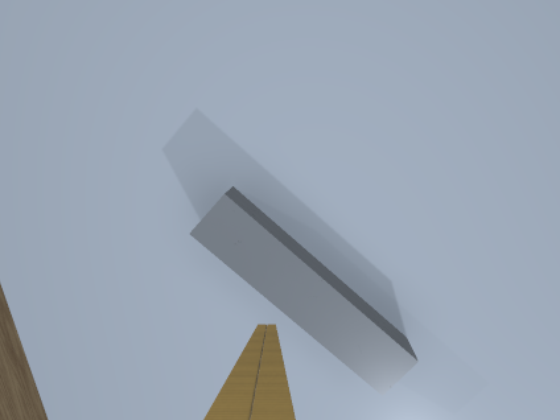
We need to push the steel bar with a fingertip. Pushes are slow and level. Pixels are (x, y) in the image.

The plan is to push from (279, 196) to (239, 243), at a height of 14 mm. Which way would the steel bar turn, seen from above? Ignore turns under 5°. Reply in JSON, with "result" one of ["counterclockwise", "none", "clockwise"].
{"result": "counterclockwise"}
